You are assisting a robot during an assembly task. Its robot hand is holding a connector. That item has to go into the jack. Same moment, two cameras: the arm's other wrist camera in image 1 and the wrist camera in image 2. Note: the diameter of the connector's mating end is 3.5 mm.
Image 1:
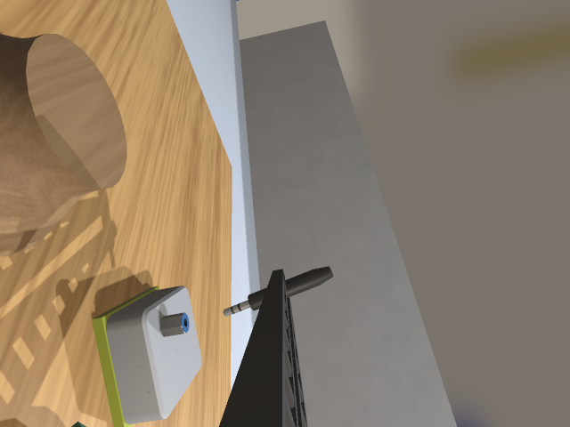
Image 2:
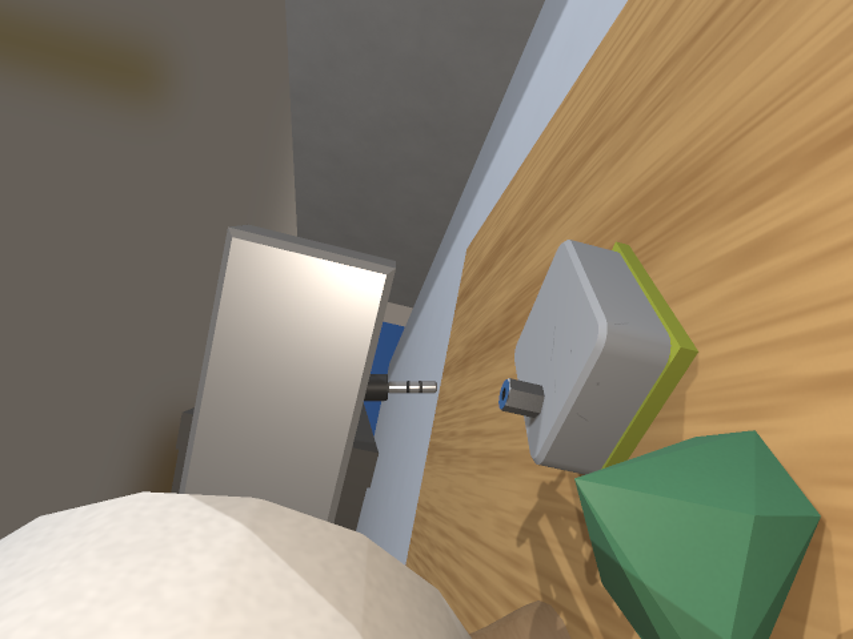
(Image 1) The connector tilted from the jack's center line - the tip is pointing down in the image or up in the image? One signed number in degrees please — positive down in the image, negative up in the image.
10.7
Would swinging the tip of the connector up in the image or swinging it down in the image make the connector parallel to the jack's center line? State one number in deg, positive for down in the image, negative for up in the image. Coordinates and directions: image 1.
-10.7
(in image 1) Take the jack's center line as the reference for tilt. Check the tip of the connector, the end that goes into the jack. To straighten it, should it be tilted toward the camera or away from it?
Toward the camera
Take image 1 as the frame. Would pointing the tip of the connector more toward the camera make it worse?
No
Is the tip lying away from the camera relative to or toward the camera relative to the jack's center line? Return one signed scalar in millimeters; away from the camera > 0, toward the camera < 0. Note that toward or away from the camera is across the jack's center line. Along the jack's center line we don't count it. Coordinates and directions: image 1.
-2.0
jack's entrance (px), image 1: (185, 322)
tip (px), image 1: (224, 313)
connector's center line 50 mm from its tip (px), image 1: (325, 273)
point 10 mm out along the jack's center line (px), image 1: (206, 319)
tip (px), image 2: (436, 387)
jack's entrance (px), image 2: (503, 394)
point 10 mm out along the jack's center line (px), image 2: (470, 386)
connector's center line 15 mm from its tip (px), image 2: (383, 387)
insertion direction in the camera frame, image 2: [0.97, 0.23, 0.11]
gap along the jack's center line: 19.6 mm
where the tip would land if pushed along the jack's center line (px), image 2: (502, 401)
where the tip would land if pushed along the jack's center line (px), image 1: (183, 320)
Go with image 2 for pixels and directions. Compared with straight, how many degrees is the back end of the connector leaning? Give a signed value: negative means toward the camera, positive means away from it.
+3.8°
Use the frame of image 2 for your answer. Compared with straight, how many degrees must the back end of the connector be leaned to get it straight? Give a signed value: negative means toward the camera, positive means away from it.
-3.8°
